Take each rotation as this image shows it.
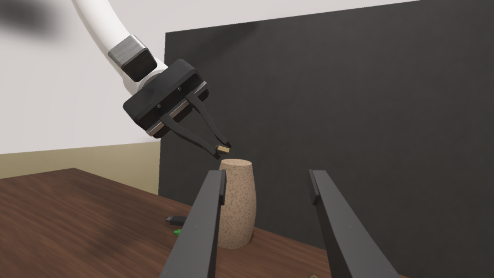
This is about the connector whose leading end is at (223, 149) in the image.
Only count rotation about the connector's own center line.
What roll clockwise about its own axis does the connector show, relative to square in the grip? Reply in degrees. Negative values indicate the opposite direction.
-30
